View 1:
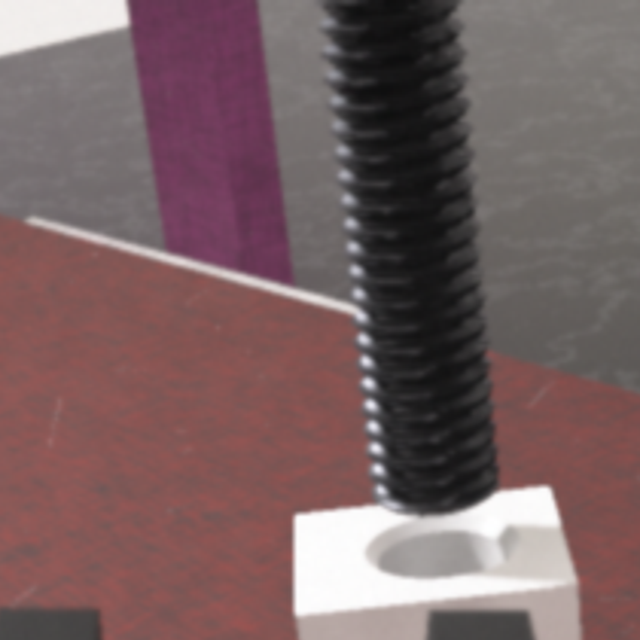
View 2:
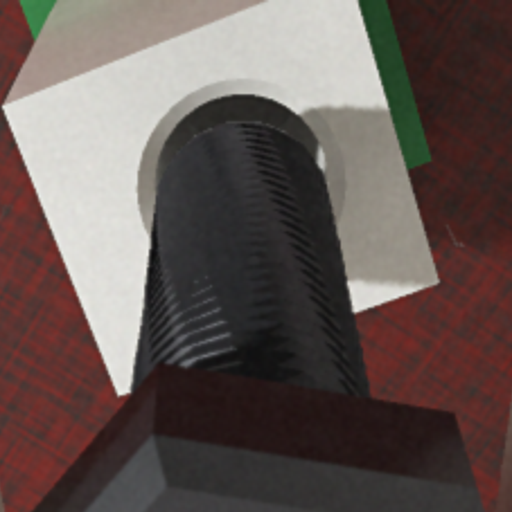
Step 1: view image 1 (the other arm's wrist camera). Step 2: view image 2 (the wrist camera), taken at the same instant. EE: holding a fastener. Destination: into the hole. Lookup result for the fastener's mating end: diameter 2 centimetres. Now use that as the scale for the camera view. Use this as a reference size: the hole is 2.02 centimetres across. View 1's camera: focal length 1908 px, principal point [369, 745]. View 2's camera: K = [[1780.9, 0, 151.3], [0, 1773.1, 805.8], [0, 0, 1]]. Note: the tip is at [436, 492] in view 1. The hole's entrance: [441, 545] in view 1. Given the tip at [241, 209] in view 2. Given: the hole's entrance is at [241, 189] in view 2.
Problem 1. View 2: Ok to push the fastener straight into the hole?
Yes. It's lined up and straight, so slide it straight in.
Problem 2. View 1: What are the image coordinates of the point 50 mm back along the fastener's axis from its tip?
[404, 156]
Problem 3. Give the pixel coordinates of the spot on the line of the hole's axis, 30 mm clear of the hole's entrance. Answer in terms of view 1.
[423, 357]
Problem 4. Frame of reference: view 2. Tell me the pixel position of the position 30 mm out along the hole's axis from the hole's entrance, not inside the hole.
[243, 261]
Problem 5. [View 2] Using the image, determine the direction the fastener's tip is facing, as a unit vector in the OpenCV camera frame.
[0.03, -0.54, 0.84]
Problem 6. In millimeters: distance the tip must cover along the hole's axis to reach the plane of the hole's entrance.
8.8 mm
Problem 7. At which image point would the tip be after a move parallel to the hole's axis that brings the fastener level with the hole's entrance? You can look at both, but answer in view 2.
[241, 190]
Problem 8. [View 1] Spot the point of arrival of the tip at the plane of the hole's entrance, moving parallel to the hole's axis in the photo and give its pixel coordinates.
[441, 546]
